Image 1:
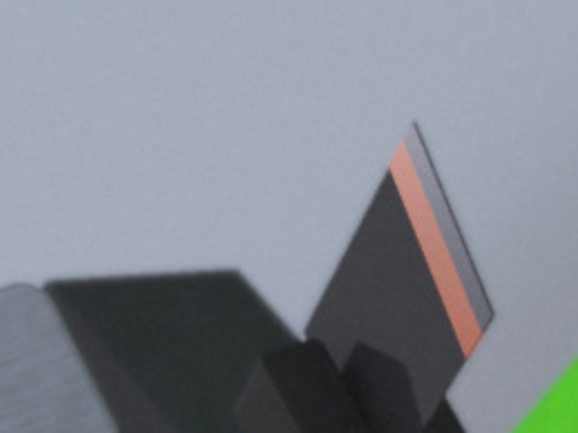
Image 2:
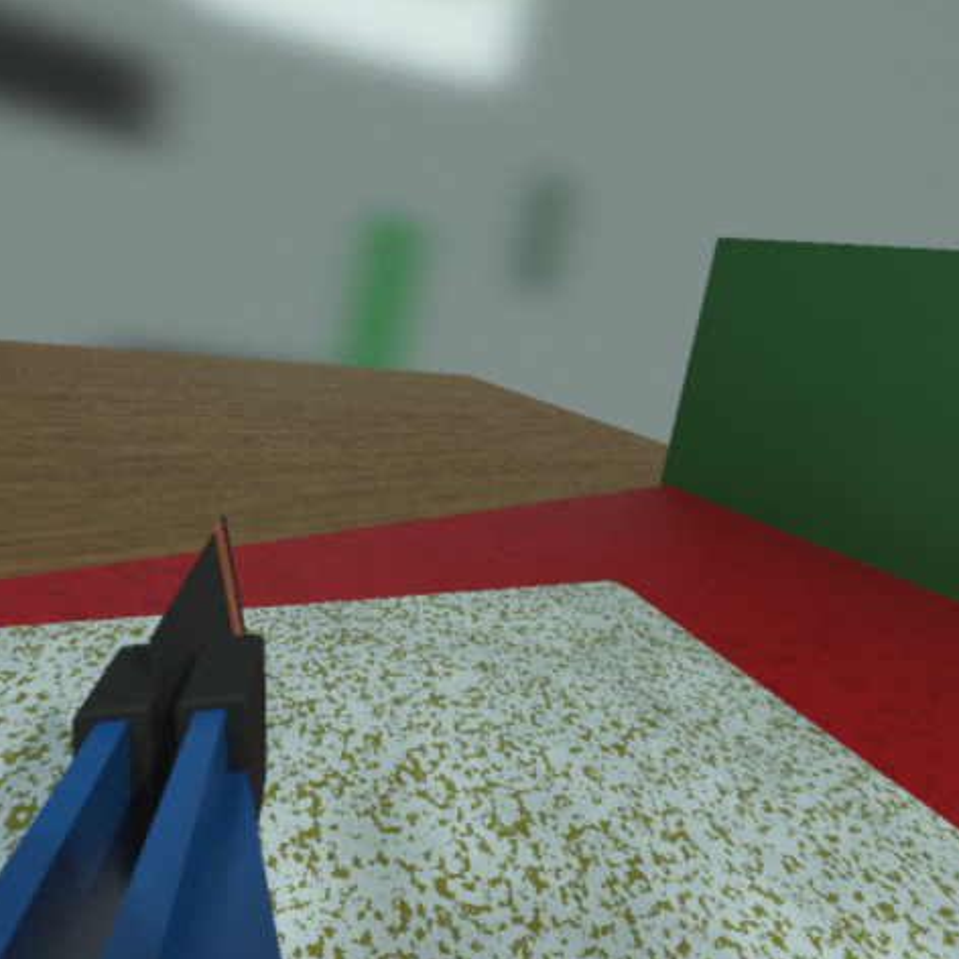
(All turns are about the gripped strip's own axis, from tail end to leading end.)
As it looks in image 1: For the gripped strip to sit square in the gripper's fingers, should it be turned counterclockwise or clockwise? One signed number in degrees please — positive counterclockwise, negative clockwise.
8.6
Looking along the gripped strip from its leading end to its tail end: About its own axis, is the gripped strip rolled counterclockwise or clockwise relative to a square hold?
clockwise
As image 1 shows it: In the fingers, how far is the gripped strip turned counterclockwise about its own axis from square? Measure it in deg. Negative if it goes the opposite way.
-8.6
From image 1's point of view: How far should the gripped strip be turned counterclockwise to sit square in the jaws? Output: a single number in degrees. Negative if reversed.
8.6
